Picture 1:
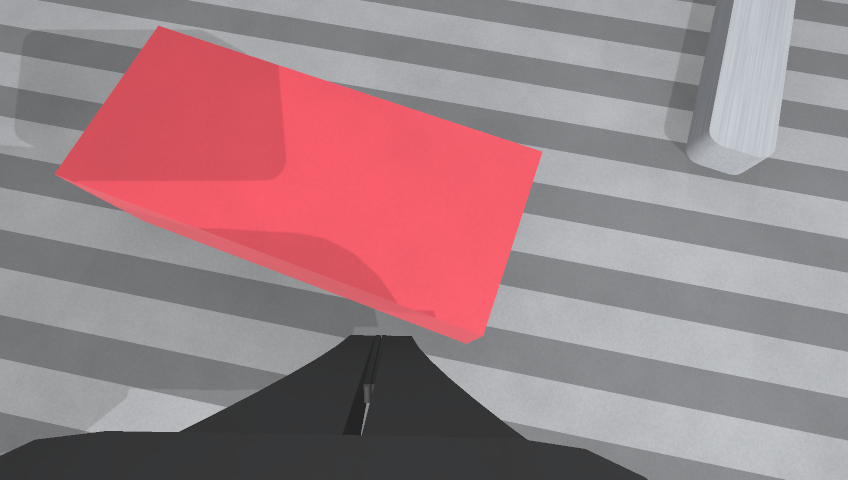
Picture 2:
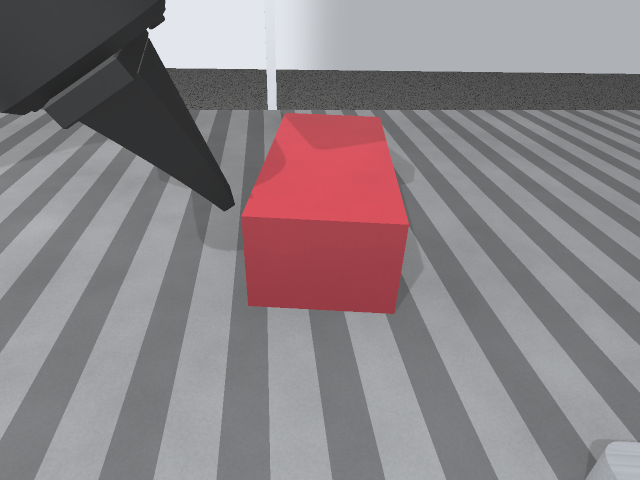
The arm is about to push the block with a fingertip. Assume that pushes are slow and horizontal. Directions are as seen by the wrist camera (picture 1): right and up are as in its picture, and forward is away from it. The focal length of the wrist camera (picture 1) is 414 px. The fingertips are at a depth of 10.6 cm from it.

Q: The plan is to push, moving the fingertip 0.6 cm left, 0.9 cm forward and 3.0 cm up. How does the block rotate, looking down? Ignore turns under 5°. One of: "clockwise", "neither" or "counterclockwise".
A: counterclockwise

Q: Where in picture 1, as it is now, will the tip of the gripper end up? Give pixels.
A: [364, 226]

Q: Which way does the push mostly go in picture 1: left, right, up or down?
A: up

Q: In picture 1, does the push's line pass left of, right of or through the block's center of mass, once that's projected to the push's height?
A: Right of it
